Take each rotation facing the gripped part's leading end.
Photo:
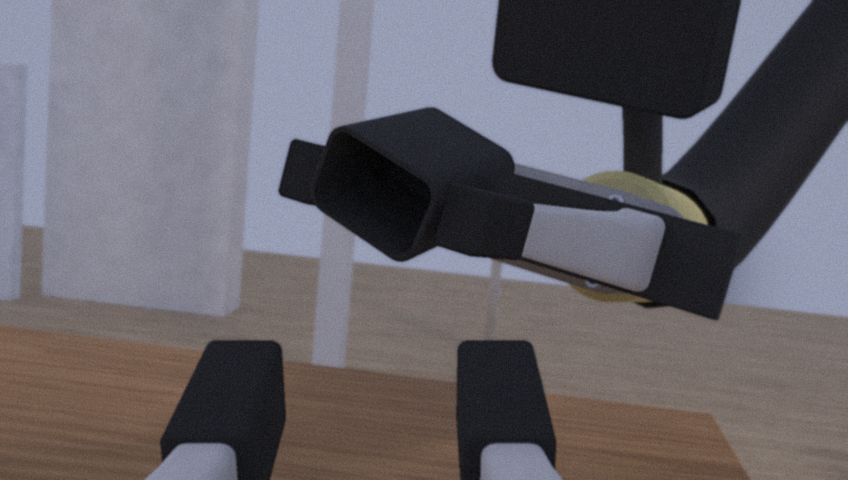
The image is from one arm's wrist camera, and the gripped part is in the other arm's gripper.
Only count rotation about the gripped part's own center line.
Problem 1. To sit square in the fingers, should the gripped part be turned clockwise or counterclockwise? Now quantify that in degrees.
counterclockwise, 17°

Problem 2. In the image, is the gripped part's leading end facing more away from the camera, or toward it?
toward
